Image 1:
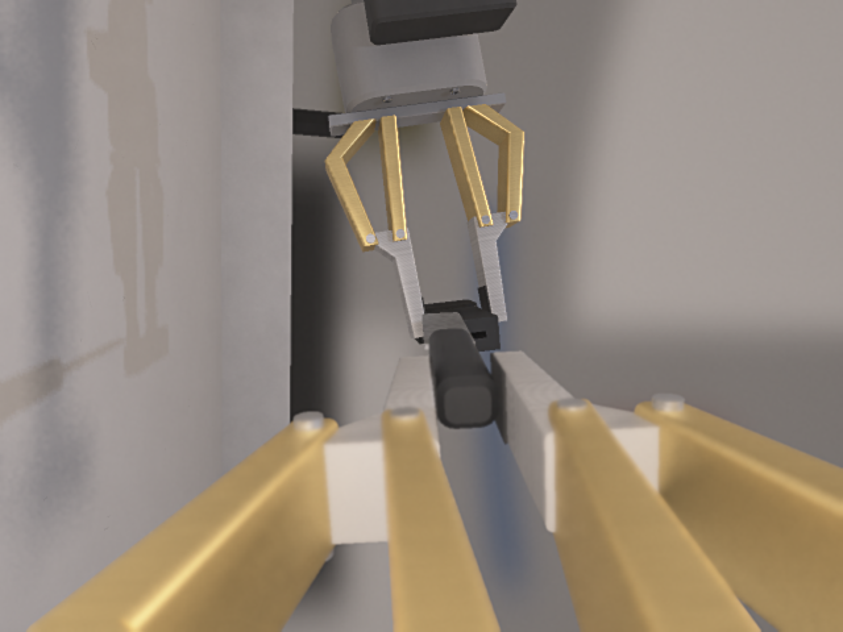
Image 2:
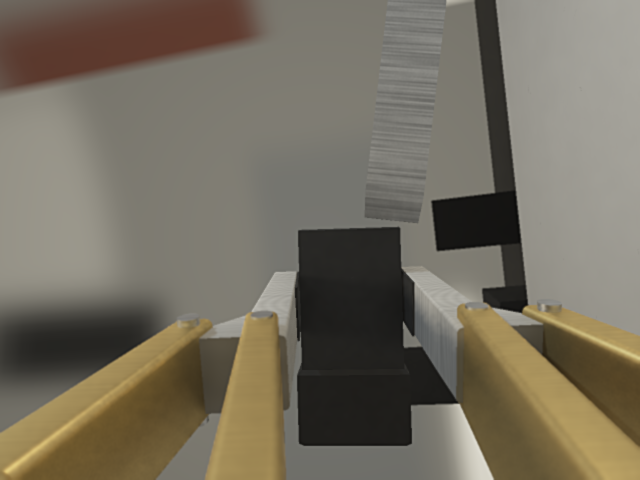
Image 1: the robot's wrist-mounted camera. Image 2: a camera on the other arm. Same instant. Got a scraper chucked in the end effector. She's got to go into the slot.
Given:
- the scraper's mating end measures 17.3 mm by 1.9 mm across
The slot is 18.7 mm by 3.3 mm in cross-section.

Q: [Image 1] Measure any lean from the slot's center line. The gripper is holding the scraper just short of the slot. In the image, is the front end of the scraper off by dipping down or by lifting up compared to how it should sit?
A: up

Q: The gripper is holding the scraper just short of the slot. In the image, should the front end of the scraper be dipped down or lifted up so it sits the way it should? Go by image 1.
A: down

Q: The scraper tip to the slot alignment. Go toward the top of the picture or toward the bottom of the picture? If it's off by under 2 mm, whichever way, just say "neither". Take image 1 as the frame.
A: Down

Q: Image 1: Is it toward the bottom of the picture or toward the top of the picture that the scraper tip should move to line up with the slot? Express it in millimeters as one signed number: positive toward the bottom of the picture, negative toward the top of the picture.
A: +11.5

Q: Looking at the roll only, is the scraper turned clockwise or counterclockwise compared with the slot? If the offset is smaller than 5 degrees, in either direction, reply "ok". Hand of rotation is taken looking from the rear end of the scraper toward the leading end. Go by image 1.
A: ok

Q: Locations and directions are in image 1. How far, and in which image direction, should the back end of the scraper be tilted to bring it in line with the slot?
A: 8° to the right

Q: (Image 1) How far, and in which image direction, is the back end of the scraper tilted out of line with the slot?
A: 8° to the left

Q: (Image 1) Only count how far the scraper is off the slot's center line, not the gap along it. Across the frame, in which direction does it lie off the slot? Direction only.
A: left

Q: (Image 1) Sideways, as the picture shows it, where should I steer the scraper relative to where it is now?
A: Further right

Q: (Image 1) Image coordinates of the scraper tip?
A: (440, 314)

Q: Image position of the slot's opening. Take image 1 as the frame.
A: (467, 336)

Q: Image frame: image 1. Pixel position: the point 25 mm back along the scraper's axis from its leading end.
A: (442, 322)

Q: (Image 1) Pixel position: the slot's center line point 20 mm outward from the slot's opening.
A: (478, 343)

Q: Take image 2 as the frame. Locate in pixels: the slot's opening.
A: (348, 228)

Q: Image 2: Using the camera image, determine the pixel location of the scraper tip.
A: (391, 220)

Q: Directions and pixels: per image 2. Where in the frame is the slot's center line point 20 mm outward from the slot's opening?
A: (346, 169)

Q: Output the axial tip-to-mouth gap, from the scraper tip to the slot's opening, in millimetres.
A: 1.9

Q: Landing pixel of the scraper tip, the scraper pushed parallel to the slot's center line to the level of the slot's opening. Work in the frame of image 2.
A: (391, 226)

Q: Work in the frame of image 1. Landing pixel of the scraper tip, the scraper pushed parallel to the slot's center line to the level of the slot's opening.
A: (439, 313)
